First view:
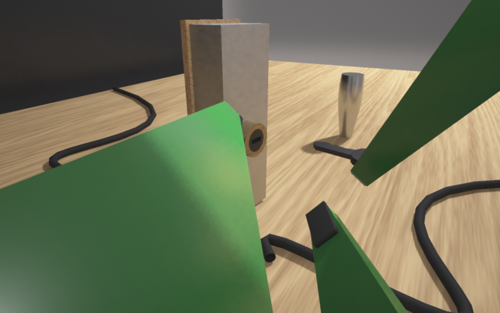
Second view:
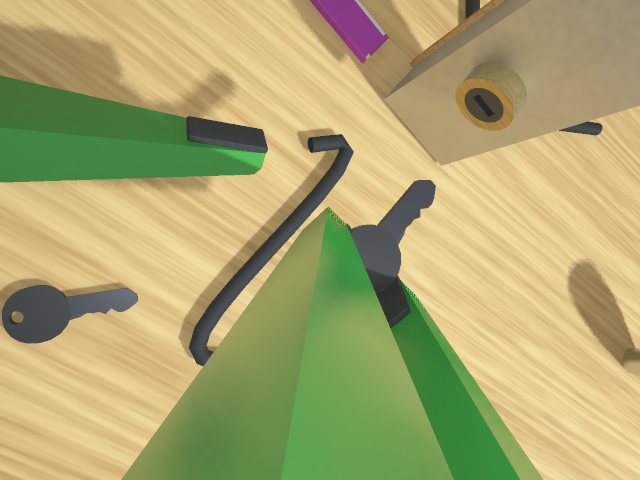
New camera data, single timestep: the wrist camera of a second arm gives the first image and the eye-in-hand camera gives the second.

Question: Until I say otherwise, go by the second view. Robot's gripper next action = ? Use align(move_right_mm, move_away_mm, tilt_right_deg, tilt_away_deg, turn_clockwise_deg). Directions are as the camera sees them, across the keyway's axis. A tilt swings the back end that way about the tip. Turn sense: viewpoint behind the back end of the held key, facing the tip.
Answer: align(-2.5, 6.9, 1, 0, 0)
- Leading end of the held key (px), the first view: (314, 144)
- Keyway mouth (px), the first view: (256, 140)
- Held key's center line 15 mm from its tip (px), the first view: (341, 151)
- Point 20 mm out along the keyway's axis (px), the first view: (284, 148)
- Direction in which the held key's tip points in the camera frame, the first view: [-0.76, -0.25, 0.59]
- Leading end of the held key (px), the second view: (430, 183)
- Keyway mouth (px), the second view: (483, 105)
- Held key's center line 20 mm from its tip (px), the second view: (389, 233)
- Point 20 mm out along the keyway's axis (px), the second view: (449, 146)
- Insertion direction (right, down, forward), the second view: [0.63, -0.73, 0.27]
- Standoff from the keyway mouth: 38.2 mm
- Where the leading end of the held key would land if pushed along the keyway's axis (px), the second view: (499, 98)
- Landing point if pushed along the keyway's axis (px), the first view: (256, 128)

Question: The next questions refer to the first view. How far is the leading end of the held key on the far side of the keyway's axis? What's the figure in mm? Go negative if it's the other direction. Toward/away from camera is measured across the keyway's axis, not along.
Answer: -3.2

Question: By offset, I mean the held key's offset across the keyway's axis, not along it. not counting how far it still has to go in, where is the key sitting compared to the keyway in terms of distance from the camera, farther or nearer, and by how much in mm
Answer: nearer, 3.2 mm

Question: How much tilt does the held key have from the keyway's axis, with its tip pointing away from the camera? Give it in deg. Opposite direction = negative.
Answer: +1
